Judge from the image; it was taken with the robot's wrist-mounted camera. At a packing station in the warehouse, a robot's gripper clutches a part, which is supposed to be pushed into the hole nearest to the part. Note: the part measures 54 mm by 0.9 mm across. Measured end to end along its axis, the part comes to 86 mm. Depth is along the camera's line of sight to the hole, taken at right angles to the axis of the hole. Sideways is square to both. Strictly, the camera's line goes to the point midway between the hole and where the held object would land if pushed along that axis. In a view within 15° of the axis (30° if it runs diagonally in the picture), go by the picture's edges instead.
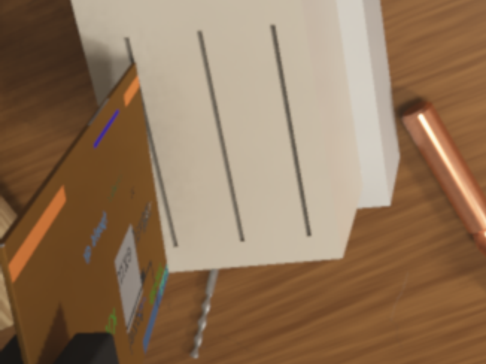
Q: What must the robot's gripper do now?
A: Tilt the part's rear end 7.5° left and 9.2° away from the camera, pivoting on its tip. Turn it 4.0° counterclockwise, as seen from its rear end. Shift the part 3.9 mm left and 3.1 mm toward the camera. Then slide it straight in.
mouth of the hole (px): [152, 147]
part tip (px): [151, 172]
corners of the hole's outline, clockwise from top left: [124, 41], [129, 41], [177, 243], [172, 243]
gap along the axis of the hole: 3.7 mm
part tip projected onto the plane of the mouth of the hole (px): [157, 165]
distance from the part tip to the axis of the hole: 5.0 mm
